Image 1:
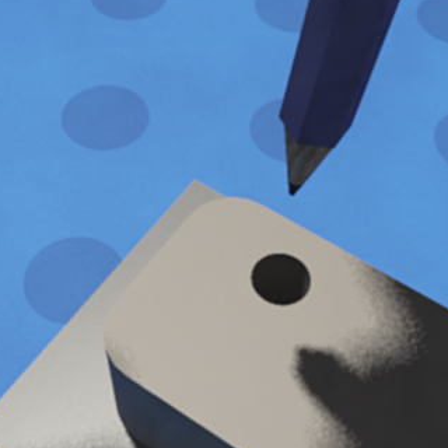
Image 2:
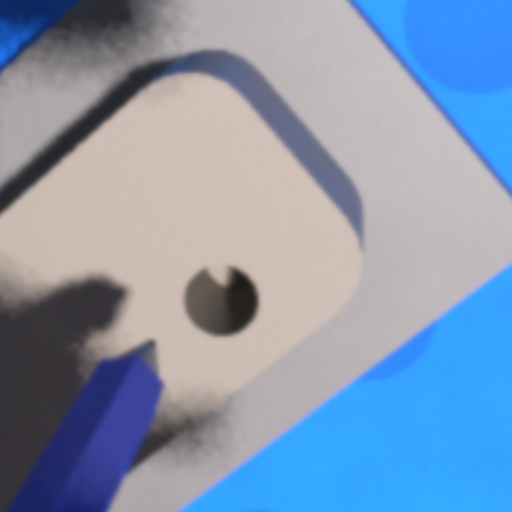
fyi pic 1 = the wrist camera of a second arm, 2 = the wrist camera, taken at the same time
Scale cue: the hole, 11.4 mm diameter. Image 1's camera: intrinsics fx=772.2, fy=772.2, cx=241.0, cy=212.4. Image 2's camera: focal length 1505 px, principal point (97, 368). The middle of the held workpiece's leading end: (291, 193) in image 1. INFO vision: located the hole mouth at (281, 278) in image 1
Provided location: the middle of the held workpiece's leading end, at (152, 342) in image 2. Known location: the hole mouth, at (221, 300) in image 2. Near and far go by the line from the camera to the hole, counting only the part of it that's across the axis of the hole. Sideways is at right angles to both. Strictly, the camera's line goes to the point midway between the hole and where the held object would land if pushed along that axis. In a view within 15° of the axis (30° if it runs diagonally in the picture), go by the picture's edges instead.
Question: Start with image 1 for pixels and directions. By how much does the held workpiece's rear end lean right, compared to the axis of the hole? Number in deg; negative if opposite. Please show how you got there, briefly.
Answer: Leading end at (291, 193)
30 mm back along its center line: (340, 43)
If it were straight, that would be at (322, 36)
The difference has a component of 19.1 px right
At about 8.83 px/mm, that's 19.1 / 8.83 = 2.2 mm
Its rear end leans asin(2.2 / 30) = 4° that way, so its leading end points left
So: 4
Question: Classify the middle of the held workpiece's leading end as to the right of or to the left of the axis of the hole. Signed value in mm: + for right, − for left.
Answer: -1.0
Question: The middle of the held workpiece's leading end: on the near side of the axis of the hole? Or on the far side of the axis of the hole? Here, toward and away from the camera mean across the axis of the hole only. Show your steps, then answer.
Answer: Image 1: leading end at (291, 193), hole at (281, 278)
Image 2: leading end at (152, 342), hole at (221, 300)
Let g be the gap along the axis, d the offset away from image 1's camera, and s the offset to the right in image 1
s ≈ -1.0 mm
In image 1 it looks 12.5 mm out along the axis: 0.51 g + 0.86 d + 0.01 s = 12.5
In image 2 it looks -6.5 mm across the axis (right is positive): 0.99 d - 0.16 s = -6.5
Solving: g = 35.9 mm, d = -6.7 mm
So: near side
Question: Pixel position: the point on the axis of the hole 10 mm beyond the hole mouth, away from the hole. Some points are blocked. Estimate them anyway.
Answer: (286, 250)
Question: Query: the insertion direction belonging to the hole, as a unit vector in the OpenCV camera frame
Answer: [-0.06, 0.57, 0.82]
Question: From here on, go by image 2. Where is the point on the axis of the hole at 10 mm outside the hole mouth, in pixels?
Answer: (214, 319)
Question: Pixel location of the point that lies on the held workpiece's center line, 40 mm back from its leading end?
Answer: (80, 472)
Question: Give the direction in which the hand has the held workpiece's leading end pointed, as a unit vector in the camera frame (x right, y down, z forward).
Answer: [0.22, -0.36, 0.91]
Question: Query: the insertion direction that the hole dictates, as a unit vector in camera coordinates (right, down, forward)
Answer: [0.17, -0.31, 0.94]
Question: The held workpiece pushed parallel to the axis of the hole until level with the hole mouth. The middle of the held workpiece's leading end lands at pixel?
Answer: (184, 274)
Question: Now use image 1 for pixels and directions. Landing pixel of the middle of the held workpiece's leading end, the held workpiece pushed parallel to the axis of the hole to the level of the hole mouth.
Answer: (269, 308)
